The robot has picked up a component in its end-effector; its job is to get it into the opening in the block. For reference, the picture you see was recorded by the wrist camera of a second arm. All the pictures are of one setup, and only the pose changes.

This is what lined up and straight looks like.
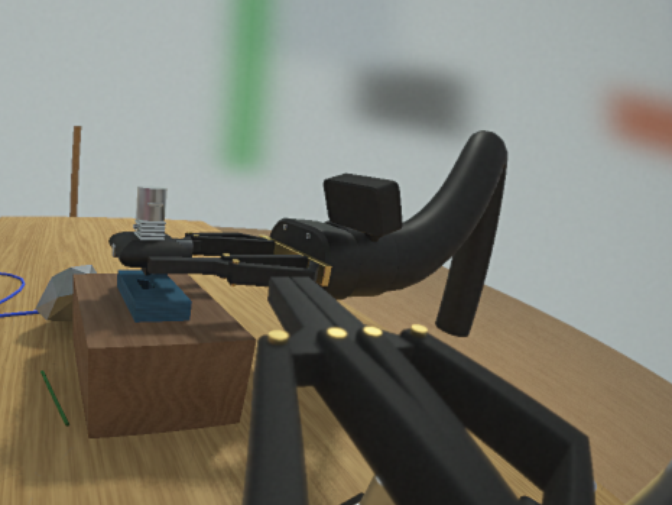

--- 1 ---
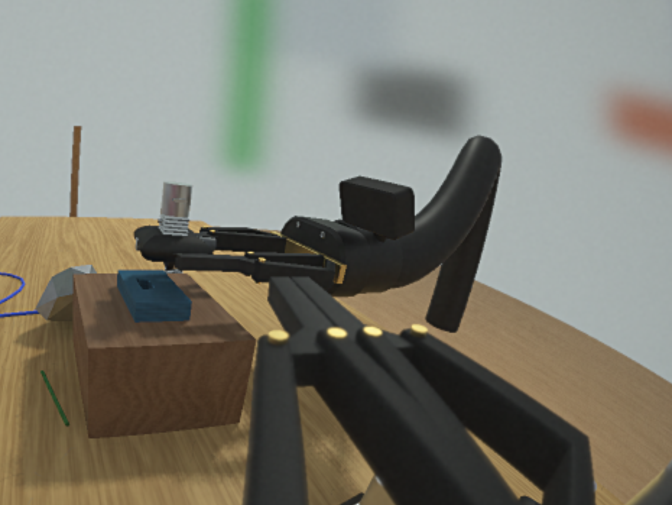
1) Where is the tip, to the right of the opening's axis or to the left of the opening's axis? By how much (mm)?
15 mm right

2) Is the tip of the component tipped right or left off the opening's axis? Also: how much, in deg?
1.8° left

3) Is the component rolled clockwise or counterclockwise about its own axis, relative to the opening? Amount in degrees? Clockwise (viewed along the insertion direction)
5.5° clockwise

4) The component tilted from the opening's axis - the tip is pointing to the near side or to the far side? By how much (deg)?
1.5° to the far side

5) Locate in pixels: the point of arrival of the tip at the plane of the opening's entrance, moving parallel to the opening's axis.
(166, 283)

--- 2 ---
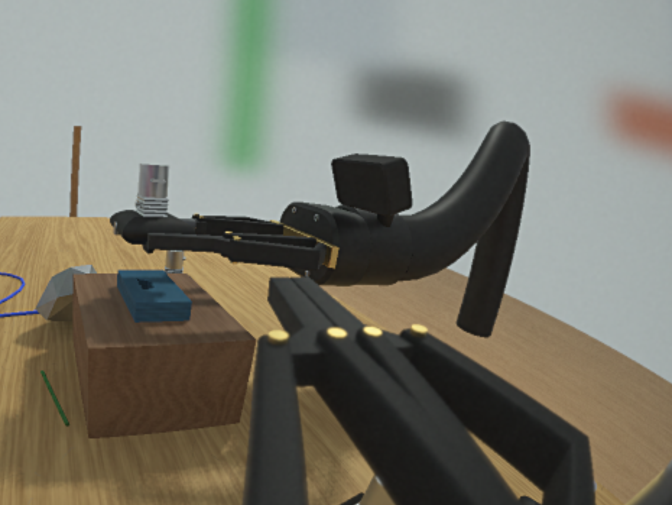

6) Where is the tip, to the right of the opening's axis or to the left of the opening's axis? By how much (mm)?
0 mm

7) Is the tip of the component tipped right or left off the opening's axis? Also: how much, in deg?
0.0°

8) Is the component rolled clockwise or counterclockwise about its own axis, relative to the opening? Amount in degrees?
1.2° counterclockwise

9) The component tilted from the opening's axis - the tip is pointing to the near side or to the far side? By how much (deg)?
0.0°

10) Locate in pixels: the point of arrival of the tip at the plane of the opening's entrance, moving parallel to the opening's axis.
(146, 283)

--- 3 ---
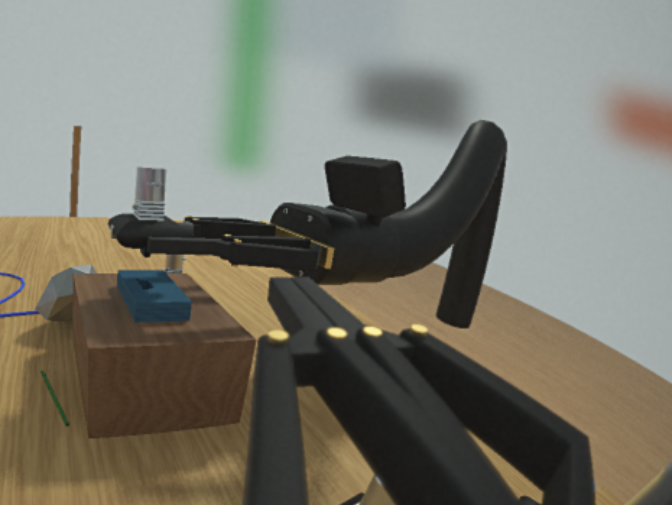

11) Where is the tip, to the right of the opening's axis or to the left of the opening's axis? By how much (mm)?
1 mm left

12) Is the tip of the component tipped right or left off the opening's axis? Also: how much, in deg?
0.0°

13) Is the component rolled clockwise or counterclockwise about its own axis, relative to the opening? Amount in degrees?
1.3° clockwise

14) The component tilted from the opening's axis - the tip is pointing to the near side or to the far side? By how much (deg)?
0.0°

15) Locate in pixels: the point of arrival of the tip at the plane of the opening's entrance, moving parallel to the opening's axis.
(143, 284)

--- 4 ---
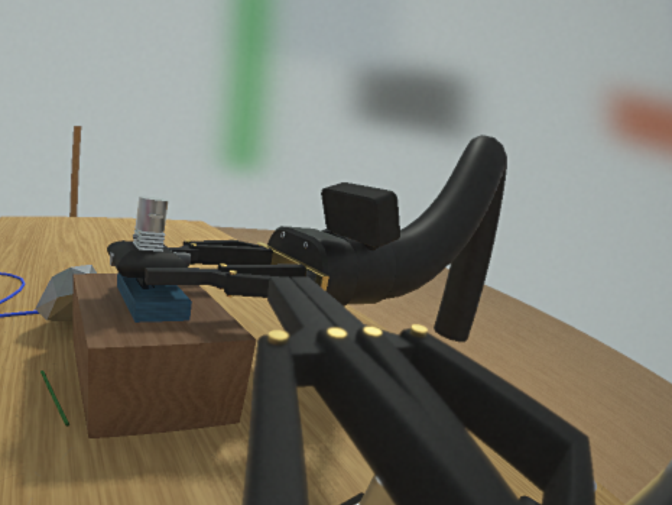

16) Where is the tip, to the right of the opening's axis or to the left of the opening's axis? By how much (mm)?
2 mm left

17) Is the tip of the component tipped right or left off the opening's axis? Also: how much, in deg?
3.2° left

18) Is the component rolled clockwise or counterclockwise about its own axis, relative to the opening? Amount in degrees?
0.0°

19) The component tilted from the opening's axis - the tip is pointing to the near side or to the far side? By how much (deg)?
0.7° to the near side

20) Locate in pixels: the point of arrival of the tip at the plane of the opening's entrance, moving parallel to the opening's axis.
(142, 284)

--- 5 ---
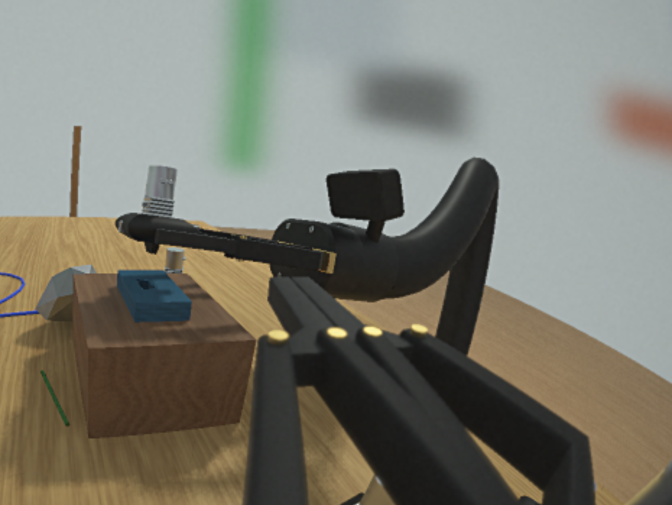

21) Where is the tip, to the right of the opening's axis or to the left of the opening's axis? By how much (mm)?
3 mm right

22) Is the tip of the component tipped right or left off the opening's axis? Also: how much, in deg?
3.6° left

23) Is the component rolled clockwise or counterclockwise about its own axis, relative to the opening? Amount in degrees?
0.0°

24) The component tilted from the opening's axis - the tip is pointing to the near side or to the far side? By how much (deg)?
8.3° to the near side

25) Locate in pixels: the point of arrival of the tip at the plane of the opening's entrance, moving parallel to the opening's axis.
(149, 283)

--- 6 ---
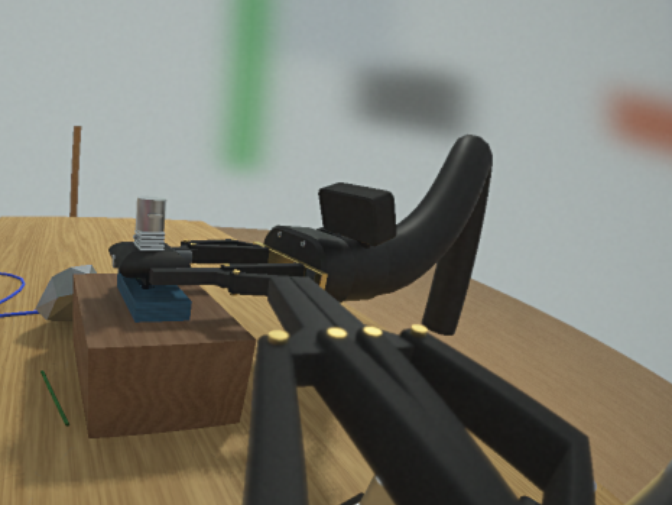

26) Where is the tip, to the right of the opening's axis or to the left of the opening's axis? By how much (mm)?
0 mm

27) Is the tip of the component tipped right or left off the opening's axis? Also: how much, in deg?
0.1° right

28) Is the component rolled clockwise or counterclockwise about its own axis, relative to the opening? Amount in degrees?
0.0°

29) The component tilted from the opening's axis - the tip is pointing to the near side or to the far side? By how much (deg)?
0.2° to the far side

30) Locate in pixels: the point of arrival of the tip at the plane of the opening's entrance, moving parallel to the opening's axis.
(145, 283)

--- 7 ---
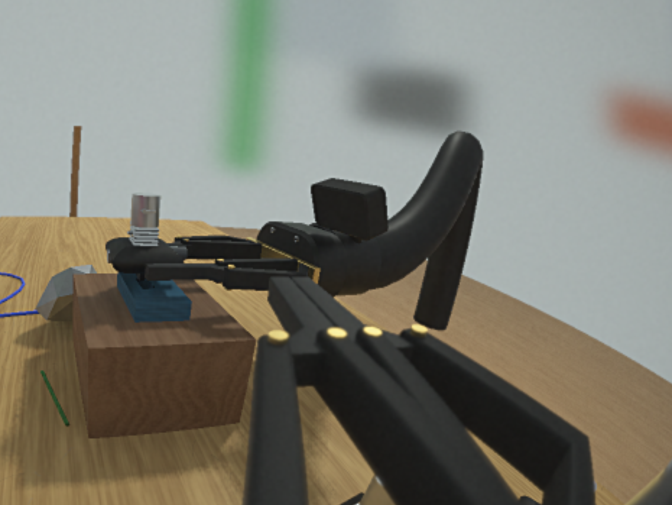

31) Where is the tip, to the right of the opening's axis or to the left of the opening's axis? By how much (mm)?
4 mm left

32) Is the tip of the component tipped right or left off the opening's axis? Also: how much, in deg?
0.0°

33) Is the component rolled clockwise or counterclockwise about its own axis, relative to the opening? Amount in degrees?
2.1° clockwise

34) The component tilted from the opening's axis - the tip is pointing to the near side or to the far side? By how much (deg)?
0.0°

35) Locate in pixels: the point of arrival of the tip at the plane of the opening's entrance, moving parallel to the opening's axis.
(140, 281)
